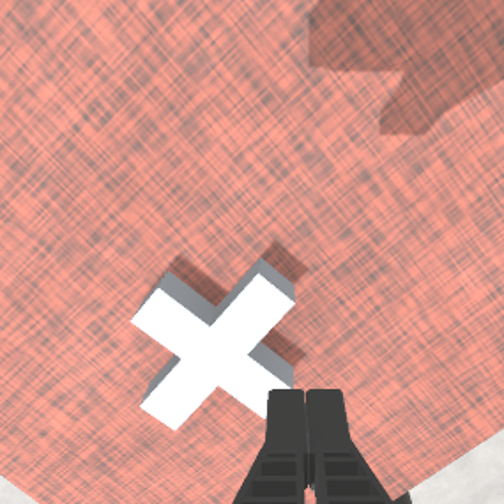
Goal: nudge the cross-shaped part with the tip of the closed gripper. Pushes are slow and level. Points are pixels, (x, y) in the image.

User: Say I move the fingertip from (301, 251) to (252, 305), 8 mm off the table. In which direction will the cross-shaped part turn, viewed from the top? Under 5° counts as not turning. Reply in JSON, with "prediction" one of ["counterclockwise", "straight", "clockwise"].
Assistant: {"prediction": "straight"}
